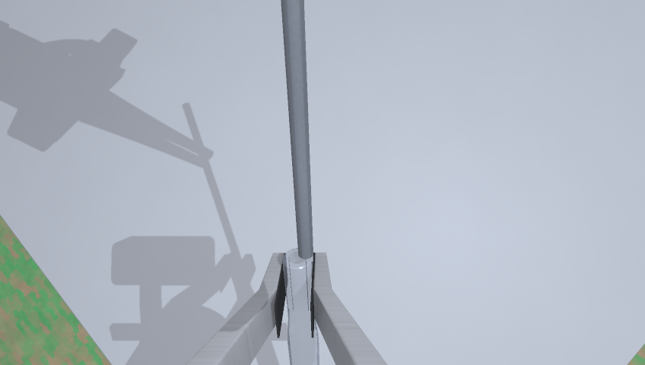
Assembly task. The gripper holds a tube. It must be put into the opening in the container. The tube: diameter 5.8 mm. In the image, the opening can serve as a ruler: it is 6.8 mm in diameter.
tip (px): (305, 253)
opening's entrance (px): (297, 257)
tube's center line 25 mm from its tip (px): (303, 199)
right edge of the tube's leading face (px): (313, 253)
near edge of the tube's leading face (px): (306, 259)
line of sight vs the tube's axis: 47°
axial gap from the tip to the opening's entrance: 1.9 mm
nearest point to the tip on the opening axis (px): (297, 253)
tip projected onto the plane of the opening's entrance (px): (306, 257)
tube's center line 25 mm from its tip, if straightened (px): (303, 199)
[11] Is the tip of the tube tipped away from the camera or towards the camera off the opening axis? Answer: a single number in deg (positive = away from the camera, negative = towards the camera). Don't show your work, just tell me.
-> 0
